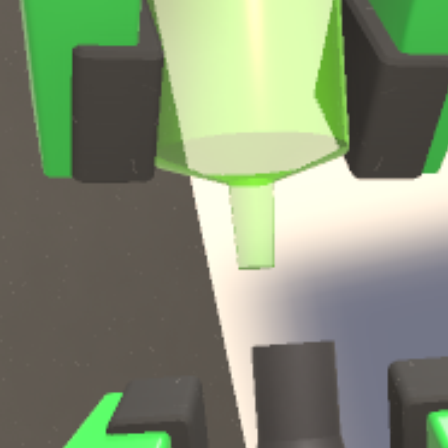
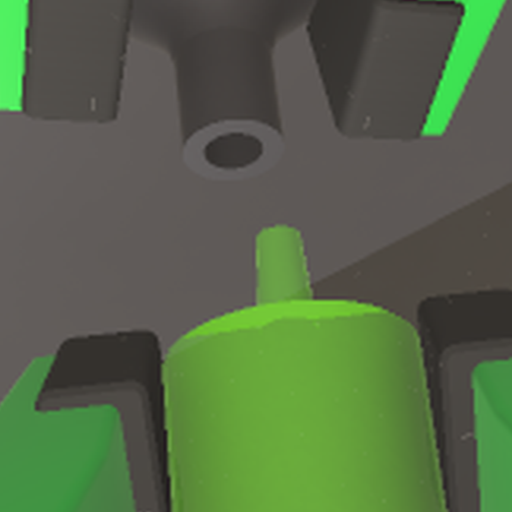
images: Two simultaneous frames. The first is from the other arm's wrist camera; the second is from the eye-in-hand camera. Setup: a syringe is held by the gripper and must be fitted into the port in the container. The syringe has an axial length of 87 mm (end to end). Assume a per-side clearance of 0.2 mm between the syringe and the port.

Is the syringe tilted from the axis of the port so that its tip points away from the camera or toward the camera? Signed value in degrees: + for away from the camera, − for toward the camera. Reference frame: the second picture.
-0.8

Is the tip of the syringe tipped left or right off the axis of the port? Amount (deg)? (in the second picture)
Right, 0.6°

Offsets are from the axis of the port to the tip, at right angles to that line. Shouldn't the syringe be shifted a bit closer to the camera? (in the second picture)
Yes

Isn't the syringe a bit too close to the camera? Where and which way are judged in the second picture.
No
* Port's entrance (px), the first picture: (292, 343)
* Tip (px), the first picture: (256, 267)
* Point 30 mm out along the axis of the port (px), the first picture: (273, 66)
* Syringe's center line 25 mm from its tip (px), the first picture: (241, 37)
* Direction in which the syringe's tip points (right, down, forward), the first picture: [0.07, 1.00, 0.06]
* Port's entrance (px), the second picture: (233, 151)
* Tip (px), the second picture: (278, 238)
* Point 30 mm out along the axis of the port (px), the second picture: (267, 456)
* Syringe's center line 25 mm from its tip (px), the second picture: (307, 502)
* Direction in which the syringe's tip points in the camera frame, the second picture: [-0.09, -0.91, 0.39]
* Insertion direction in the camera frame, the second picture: [-0.10, -0.91, 0.41]
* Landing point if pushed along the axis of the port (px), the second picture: (268, 158)
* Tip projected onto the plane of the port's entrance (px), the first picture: (262, 345)
